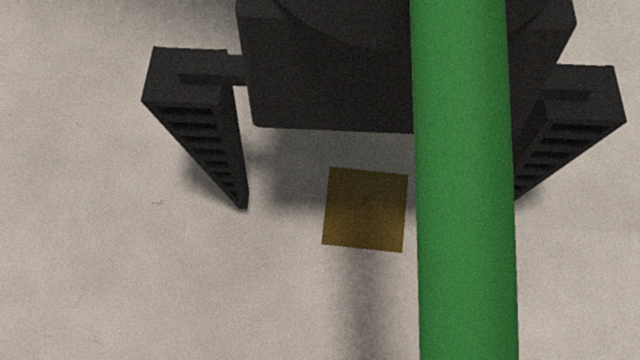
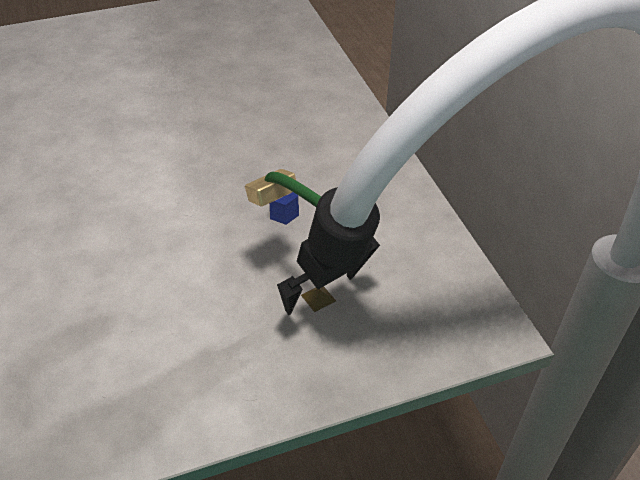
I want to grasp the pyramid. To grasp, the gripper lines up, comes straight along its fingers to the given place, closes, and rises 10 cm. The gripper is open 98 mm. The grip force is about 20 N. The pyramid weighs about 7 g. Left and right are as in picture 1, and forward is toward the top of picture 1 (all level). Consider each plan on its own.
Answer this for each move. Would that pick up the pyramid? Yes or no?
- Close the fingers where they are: No
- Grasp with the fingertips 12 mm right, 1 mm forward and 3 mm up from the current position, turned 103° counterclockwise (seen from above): No
